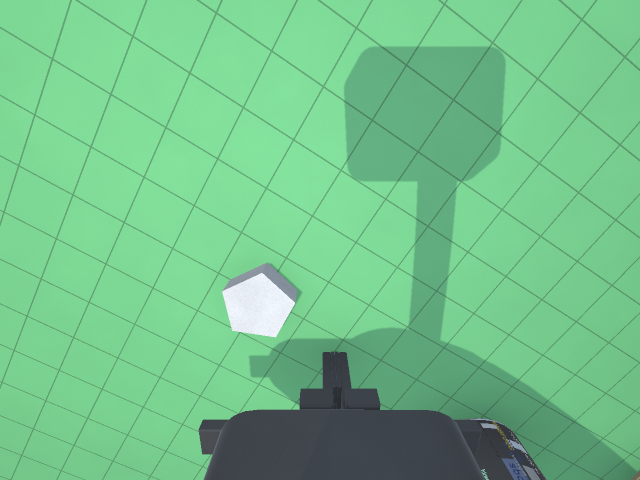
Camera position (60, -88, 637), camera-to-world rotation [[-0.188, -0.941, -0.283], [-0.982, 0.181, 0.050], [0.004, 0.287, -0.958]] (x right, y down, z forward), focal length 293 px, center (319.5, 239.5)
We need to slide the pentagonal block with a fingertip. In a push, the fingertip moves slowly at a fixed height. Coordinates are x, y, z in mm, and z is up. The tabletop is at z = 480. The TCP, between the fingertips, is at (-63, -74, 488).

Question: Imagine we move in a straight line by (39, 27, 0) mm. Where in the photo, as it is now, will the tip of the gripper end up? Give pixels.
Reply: (276, 315)

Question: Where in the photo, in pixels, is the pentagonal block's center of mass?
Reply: (260, 300)

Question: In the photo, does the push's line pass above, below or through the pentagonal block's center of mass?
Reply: Through it

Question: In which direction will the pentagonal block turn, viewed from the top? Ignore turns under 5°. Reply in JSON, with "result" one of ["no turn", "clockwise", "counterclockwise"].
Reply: {"result": "no turn"}

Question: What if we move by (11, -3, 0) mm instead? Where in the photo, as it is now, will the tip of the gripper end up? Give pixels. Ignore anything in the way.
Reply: (335, 347)

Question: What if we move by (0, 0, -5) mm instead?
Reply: (333, 357)

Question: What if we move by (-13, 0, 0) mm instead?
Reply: (337, 380)
